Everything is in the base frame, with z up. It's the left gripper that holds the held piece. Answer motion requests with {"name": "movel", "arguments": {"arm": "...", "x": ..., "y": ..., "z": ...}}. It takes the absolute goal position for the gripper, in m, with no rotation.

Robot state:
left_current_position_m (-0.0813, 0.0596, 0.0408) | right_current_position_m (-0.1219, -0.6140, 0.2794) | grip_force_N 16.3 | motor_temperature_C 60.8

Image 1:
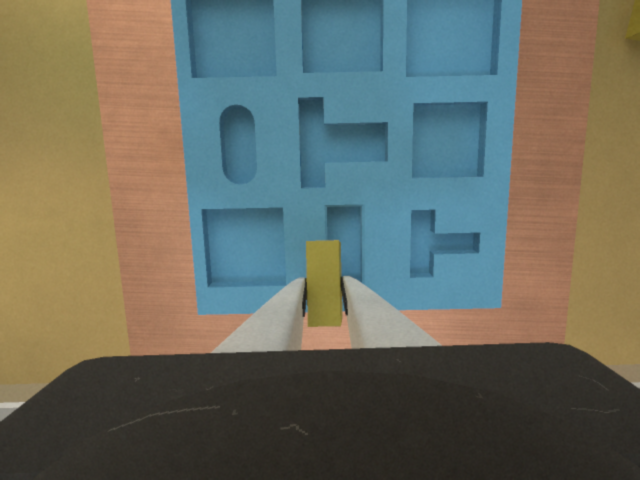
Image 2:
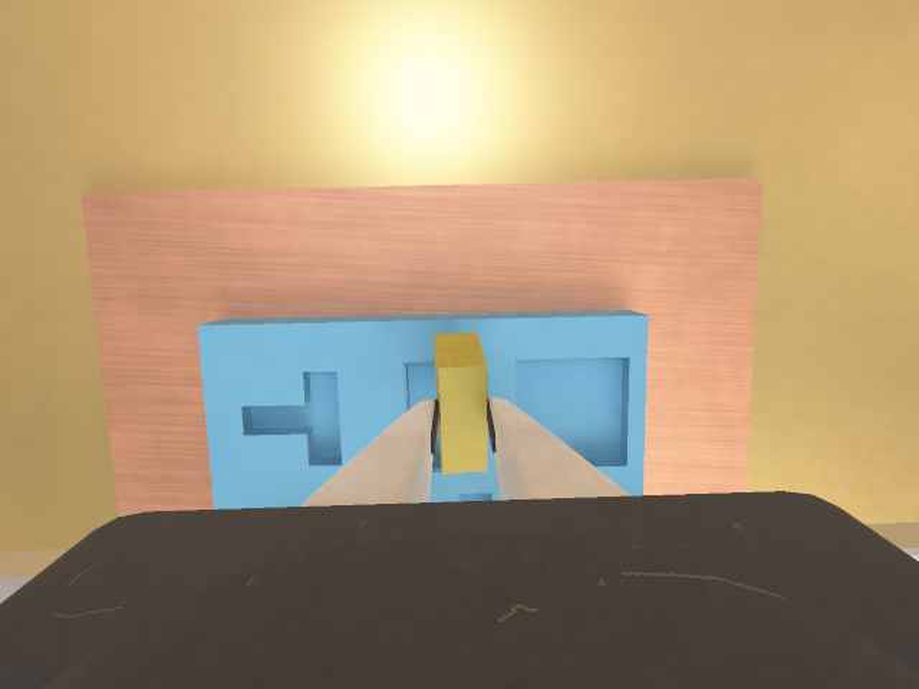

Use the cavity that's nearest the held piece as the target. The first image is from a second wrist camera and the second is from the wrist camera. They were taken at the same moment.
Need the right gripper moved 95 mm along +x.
{"name": "movel", "arguments": {"arm": "right", "x": -0.0269, "y": -0.6140, "z": 0.2794}}
